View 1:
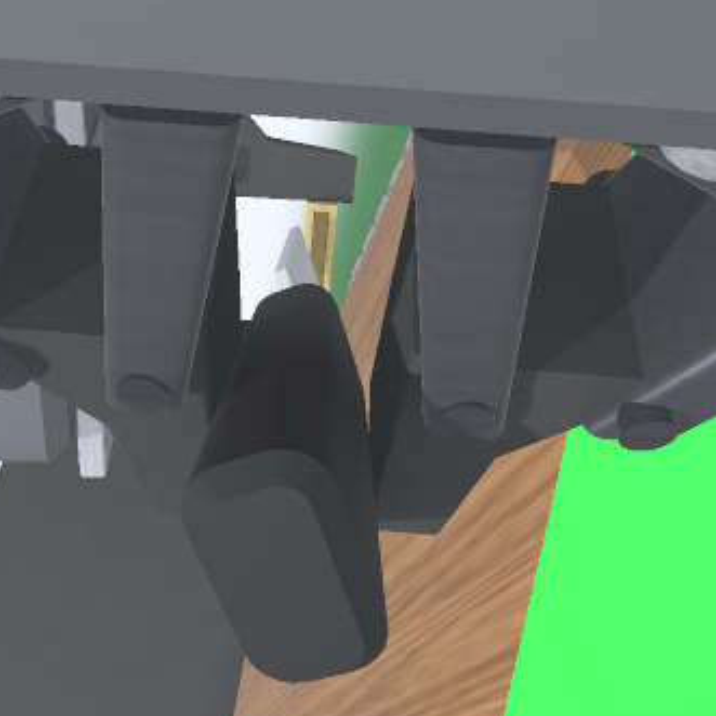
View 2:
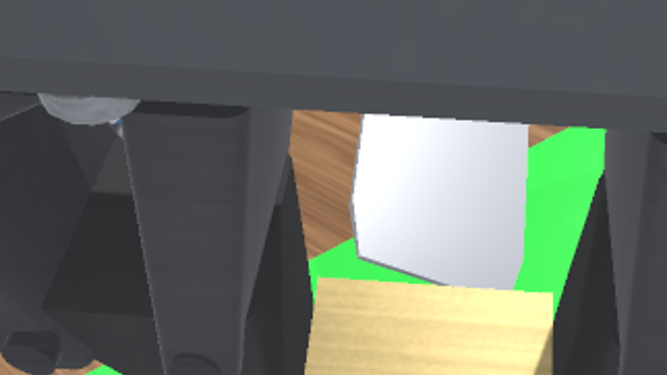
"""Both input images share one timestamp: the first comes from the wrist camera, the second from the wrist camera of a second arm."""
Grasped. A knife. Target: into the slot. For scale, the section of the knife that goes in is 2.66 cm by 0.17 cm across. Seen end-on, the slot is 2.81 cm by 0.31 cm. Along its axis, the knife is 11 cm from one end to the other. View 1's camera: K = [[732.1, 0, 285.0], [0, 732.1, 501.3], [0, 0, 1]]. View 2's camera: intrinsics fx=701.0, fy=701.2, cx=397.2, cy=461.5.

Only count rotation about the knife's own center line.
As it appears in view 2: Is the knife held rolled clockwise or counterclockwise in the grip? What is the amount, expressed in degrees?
23° clockwise
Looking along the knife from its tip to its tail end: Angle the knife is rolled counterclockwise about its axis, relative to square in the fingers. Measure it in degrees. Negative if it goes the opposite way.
-23
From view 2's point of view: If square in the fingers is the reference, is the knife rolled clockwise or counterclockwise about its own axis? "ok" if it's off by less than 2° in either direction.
clockwise
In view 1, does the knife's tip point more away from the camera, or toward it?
away
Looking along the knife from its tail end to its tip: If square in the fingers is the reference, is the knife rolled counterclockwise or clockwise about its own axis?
counterclockwise
